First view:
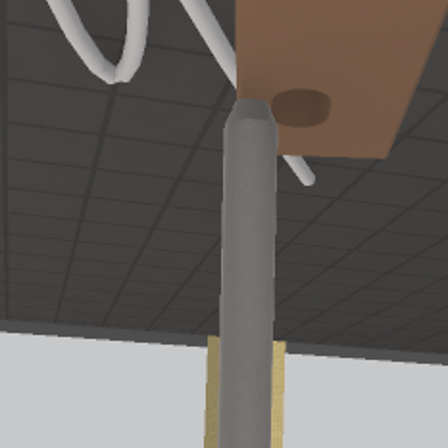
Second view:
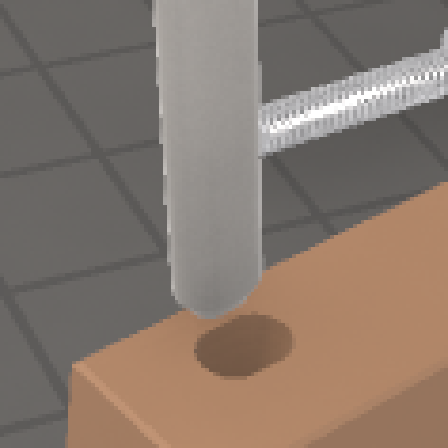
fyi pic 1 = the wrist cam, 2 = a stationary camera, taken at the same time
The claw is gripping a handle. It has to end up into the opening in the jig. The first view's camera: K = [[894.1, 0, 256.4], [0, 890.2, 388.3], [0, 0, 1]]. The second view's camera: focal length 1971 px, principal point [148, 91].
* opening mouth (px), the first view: [300, 109]
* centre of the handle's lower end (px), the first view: [251, 105]
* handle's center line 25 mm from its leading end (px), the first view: [247, 259]
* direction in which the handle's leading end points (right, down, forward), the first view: [0.02, -1.00, -0.02]
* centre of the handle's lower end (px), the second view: [218, 300]
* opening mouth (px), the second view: [244, 345]
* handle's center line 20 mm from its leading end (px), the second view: [213, 193]
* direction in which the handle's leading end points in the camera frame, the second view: [0.05, 0.75, 0.66]
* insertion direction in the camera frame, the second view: [-0.07, 0.82, 0.57]
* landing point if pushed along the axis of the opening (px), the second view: [217, 304]
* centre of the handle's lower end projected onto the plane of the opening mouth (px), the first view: [251, 101]
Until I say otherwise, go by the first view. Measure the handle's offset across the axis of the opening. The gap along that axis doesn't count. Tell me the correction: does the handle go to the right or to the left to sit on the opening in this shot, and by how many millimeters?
To the right, 8.2 millimeters
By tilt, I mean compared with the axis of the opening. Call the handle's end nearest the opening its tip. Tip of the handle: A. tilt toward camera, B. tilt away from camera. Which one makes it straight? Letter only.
B
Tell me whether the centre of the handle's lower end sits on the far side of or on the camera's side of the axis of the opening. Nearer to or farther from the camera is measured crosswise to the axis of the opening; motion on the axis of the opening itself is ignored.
camera's side
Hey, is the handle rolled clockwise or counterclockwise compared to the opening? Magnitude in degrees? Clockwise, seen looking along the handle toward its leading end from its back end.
2.9 degrees clockwise
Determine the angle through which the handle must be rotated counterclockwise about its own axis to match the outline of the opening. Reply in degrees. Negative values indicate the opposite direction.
2.9
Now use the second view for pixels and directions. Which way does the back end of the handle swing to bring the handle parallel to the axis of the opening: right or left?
right
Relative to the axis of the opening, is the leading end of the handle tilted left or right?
right
